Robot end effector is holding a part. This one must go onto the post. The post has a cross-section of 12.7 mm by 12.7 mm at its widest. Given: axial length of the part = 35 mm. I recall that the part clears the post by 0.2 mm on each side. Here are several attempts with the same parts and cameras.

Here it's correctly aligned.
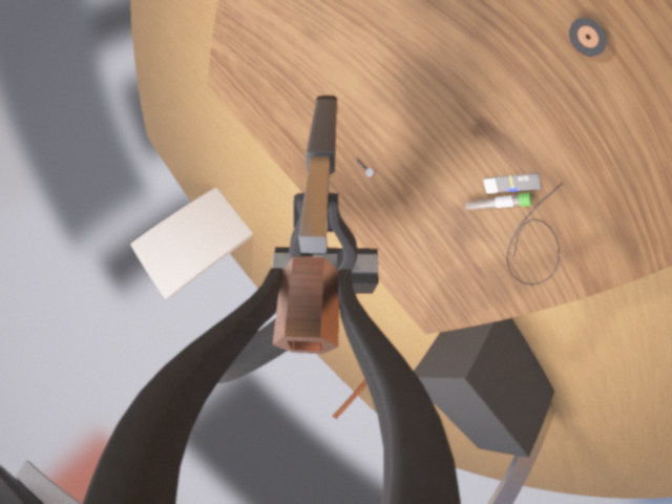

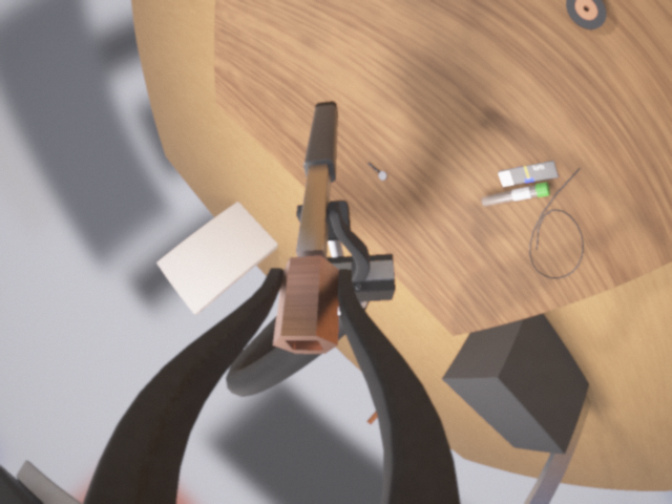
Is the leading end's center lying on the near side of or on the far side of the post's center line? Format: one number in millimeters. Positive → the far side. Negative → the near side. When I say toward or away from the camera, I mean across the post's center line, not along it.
0.1
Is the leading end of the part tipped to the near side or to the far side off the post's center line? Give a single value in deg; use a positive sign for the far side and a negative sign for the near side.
0.0
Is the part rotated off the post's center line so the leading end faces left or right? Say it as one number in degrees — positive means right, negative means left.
0.0
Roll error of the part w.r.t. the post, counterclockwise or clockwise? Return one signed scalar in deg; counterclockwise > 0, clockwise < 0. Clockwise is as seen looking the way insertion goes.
0.0
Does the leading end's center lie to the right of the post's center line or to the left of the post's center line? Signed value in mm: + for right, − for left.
0.0
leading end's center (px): (310, 270)
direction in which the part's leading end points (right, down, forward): [0.02, -0.80, 0.60]
